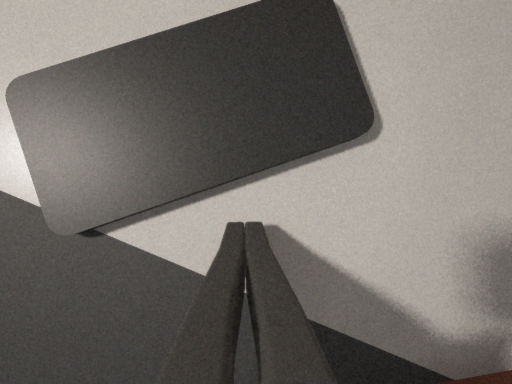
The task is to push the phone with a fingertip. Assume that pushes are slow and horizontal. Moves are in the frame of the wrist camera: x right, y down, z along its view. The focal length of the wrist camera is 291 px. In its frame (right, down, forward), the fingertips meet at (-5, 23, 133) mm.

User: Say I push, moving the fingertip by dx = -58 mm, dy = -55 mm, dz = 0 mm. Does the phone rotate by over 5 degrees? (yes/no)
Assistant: yes
